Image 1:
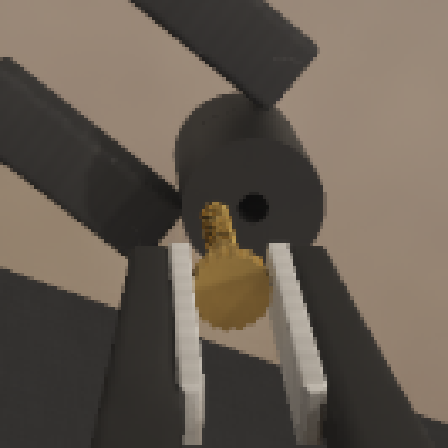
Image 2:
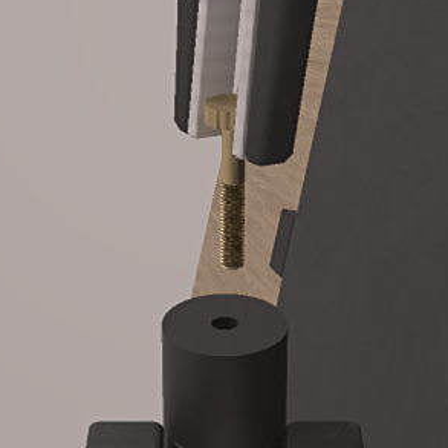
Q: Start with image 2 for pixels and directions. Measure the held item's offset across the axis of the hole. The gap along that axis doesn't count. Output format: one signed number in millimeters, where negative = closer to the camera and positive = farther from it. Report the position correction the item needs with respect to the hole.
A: 6
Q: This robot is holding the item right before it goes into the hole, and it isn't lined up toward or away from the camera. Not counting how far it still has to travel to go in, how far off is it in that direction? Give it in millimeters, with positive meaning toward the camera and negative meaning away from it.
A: +6 mm
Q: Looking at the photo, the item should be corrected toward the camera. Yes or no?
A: No
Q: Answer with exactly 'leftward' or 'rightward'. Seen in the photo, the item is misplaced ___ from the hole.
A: rightward
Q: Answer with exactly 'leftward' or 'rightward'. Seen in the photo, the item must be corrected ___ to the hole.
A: leftward
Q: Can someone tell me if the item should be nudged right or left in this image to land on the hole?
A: It should be nudged left.
